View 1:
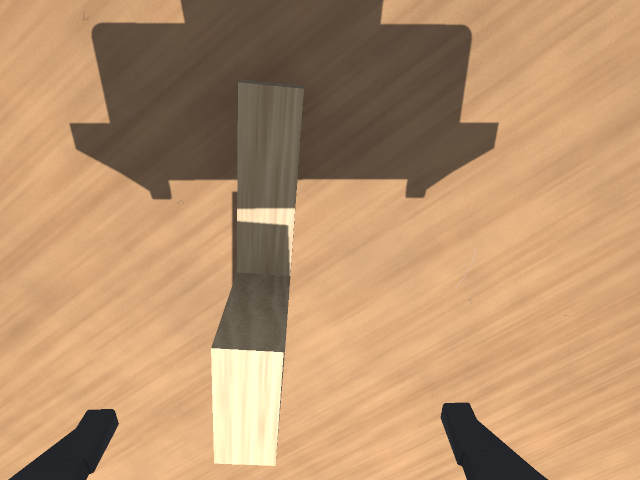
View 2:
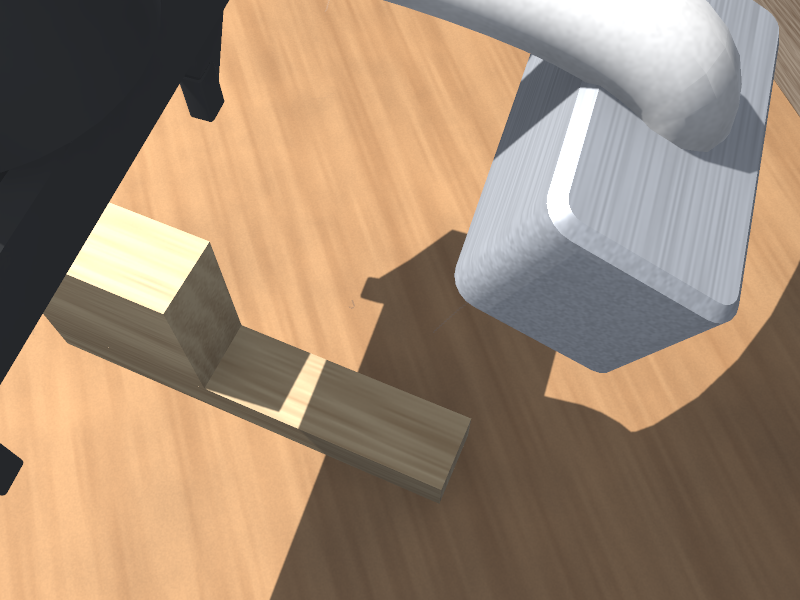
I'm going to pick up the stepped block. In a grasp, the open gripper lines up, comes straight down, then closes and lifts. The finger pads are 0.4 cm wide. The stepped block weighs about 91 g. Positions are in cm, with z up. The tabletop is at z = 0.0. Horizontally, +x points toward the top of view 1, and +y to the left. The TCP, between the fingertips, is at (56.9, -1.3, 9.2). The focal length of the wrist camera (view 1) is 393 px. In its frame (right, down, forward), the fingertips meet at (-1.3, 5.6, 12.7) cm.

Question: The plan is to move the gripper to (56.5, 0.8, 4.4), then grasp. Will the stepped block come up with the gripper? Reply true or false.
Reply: true

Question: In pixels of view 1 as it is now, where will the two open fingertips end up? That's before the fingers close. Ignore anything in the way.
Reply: (119, 333) and (359, 330)

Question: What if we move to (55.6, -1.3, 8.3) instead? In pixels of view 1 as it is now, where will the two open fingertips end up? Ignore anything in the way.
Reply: (137, 421) and (428, 416)

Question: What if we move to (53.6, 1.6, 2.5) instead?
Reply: (131, 355) and (336, 352)

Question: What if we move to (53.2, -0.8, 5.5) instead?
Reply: (159, 408) and (392, 403)

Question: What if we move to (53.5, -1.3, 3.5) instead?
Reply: (184, 370) and (397, 366)

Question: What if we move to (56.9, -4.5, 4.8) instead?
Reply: (239, 328) and (482, 325)

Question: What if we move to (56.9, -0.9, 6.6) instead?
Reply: (135, 360) and (409, 356)

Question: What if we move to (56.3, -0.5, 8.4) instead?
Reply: (105, 410) and (406, 404)
